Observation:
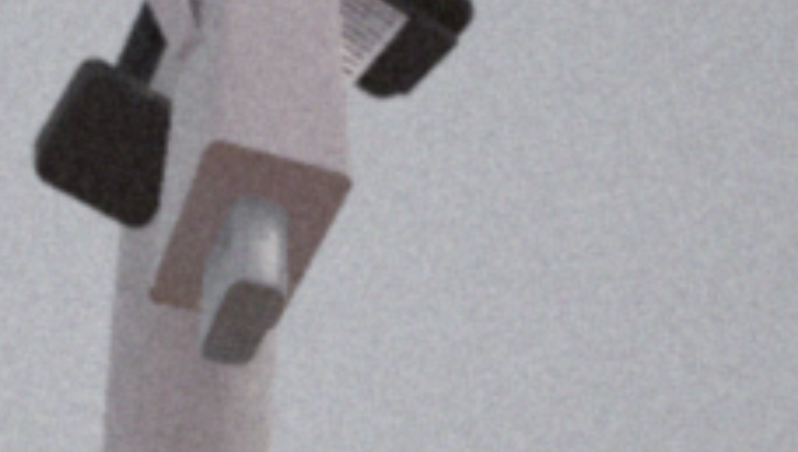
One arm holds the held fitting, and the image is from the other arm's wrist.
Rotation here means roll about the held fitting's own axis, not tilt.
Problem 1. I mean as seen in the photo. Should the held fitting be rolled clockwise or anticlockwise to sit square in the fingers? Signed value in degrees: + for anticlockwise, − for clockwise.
-18
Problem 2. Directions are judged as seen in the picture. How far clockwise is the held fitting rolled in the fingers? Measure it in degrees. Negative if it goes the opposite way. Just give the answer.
-18
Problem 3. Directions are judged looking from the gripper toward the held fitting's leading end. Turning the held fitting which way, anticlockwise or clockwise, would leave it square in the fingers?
Anticlockwise
